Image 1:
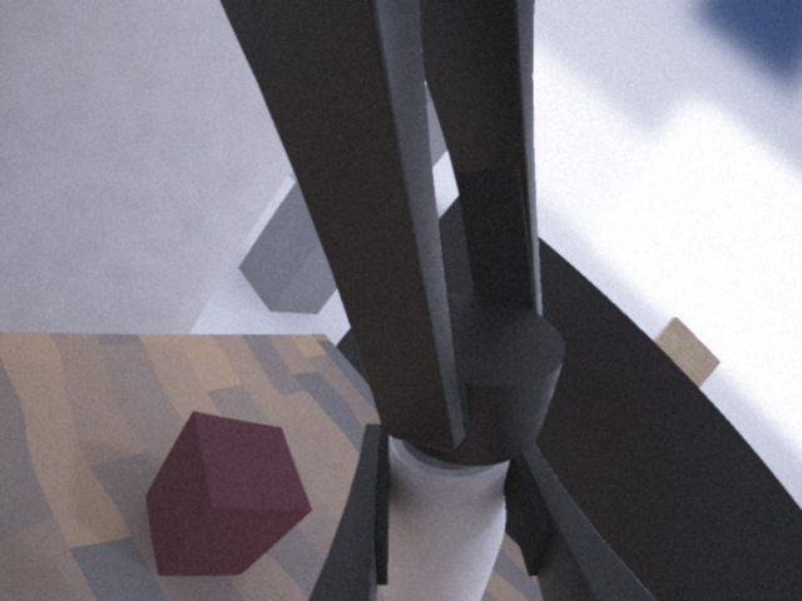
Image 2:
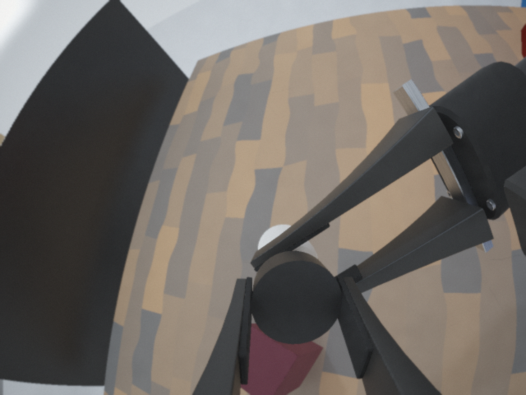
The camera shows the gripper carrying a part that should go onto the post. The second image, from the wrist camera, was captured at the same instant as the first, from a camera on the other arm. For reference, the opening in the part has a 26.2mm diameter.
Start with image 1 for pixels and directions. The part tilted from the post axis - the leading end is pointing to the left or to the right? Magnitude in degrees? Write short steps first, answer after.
Leading end at [465, 409]
10 mm back along its center line: [473, 368]
If it were straight, that would be at [470, 367]
The difference has a component of 3.2 px to the right
At about 5.4 px/mm, that's 3.2 / 5.4 = 0.6 mm
Its rear end leans asin(0.6 / 10) = 3° that way, so its leading end points to the left
Answer: 3° left
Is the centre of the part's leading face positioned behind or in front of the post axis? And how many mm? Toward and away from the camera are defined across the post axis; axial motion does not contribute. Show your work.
Image 1: leading end at [465, 409], post at [451, 432]
Image 2: leading end at [292, 288], post at [295, 287]
Let g be the gap along the axis, d the offset away from image 1's camera, and s the offset to the right in image 1
s ≈ 2.3 mm
In image 1 it looks 4.8 mm out along the axis: 0.73 g + 0.68 d - 0.01 s = 4.8
In image 2 it looks -1.3 mm across the axis (right is positive): -1.0 d - 0.1 s = -1.3
Solving: g = 5.6 mm, d = 1.1 mm
Answer: 1.1 mm behind
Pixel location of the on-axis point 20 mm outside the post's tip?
[459, 349]
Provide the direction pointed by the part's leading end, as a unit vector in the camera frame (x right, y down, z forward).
[-0.06, 0.89, 0.45]
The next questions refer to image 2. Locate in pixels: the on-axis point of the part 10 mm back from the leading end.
[294, 296]
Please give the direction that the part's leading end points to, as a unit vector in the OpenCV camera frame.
[0.01, 0.01, 1.00]
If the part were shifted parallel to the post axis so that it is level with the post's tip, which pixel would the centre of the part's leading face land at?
[290, 283]
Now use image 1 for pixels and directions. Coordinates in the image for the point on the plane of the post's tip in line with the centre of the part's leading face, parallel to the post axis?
[463, 429]
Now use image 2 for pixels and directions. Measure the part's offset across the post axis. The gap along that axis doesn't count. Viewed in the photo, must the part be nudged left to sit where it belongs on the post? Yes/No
No
